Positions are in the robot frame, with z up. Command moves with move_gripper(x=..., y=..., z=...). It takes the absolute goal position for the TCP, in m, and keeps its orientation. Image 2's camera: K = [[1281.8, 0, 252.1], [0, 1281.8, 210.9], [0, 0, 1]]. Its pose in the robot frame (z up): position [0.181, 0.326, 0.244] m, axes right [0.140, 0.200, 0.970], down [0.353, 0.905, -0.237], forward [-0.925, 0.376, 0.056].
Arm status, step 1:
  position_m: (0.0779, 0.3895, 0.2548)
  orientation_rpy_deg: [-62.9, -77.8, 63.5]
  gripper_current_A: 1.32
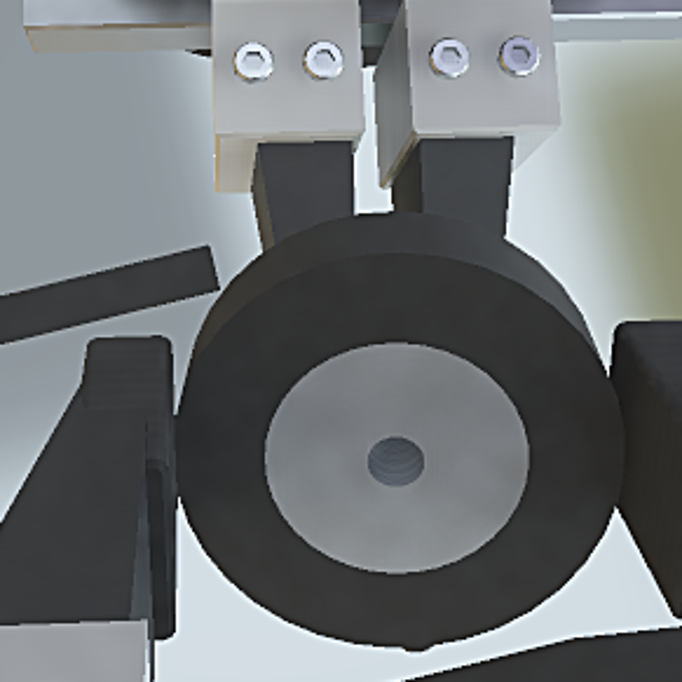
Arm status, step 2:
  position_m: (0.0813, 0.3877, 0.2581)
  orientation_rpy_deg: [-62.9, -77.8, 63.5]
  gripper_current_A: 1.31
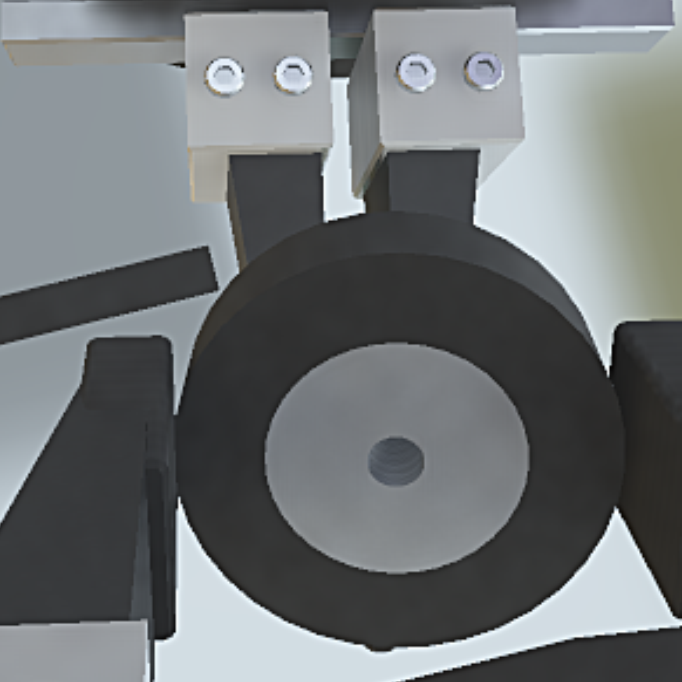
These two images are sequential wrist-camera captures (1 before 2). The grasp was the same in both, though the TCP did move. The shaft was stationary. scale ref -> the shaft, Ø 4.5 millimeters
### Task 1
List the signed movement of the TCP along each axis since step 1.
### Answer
(0.0034, -0.0018, 0.0033)
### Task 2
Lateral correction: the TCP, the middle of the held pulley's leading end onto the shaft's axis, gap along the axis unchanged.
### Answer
move_gripper(x=0.0808, y=0.4201, z=0.2528)
